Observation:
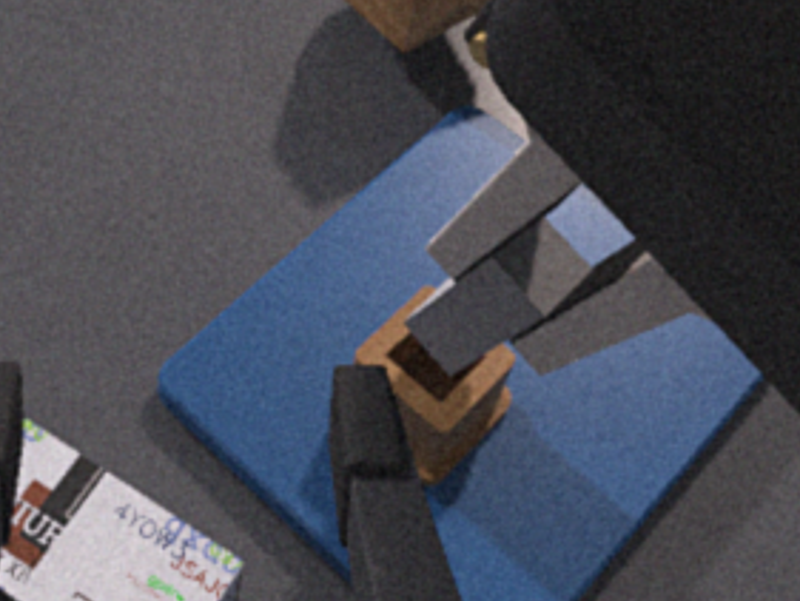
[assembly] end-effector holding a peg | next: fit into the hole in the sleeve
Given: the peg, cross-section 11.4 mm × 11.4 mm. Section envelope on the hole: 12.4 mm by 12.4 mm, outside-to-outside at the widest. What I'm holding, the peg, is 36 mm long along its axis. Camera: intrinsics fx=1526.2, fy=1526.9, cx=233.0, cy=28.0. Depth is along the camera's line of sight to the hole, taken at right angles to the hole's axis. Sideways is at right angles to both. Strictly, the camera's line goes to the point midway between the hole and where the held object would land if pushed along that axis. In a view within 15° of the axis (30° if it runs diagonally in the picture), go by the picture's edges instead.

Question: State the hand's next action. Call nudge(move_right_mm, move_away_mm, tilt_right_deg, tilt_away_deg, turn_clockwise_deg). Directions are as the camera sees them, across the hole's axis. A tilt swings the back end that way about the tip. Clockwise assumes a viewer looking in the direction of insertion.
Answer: nudge(-0.5, -1.3, -16, 8, 0)
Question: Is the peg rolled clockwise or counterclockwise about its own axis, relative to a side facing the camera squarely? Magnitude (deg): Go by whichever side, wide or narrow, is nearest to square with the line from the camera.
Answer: Counterclockwise, 8.6°
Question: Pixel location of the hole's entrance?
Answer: (435,356)
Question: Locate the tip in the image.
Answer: (448,327)
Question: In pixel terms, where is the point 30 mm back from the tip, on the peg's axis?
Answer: (524,275)
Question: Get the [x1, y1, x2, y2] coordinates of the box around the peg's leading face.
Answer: [402, 280, 493, 375]
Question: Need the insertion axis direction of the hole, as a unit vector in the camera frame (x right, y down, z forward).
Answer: [-0.05, 0.64, 0.77]
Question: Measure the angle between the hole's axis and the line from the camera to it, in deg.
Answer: 29.6°
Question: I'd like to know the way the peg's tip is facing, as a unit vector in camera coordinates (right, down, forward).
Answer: [-0.26, 0.43, 0.86]
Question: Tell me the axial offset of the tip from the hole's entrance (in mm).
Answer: 8 mm
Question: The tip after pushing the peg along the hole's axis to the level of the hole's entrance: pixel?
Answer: (440,350)
